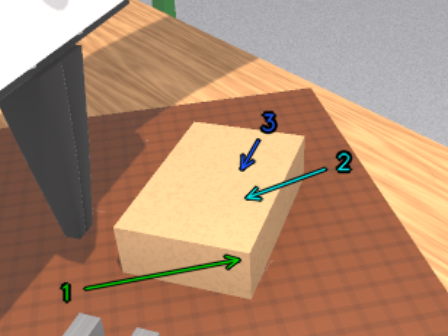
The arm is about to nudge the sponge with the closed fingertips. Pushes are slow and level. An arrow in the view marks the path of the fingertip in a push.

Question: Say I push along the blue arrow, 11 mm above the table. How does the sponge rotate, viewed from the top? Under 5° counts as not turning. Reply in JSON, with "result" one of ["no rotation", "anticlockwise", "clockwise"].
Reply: {"result": "no rotation"}
